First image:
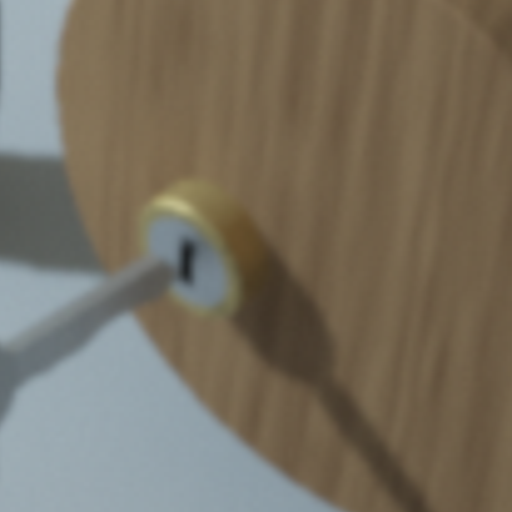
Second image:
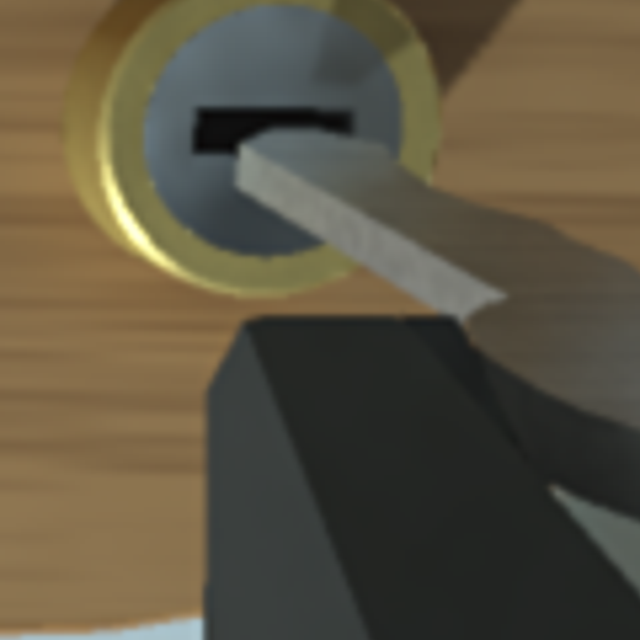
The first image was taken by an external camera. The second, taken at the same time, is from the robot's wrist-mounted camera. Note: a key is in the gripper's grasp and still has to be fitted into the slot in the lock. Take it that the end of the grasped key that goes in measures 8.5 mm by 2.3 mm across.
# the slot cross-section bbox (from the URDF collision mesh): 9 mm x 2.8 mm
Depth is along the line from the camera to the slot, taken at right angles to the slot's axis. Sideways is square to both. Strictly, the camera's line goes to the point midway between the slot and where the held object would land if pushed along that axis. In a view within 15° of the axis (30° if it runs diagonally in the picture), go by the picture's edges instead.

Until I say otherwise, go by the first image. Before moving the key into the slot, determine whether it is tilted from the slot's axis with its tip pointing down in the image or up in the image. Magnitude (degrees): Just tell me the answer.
down, 5°

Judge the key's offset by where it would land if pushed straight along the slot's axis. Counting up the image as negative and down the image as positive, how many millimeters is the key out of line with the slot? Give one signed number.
-0.6 mm

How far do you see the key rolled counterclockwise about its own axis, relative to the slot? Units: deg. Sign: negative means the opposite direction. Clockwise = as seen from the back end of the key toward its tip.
1

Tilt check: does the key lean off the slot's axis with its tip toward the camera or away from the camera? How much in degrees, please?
toward, 5°

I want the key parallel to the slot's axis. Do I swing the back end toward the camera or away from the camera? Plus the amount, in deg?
toward, 5°

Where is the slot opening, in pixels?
(187, 261)

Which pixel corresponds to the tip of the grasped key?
(171, 268)

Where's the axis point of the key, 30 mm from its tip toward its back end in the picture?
(8, 369)

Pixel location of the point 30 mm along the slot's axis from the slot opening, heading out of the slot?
(43, 372)

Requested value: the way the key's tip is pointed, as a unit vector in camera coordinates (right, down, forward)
[0.80, -0.43, 0.41]

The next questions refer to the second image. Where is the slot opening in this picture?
(272, 131)

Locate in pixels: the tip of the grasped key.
(291, 151)

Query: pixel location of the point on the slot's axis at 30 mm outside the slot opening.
(569, 217)

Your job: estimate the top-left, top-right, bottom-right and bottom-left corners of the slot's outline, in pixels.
(194, 105), (355, 108), (351, 157), (190, 155)

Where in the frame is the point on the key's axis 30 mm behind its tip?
(614, 329)

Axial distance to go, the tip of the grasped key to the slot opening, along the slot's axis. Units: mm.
2.6 mm

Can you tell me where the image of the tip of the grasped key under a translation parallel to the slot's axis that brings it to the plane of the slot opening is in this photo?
(272, 145)

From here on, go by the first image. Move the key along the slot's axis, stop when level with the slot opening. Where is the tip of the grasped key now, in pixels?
(182, 258)
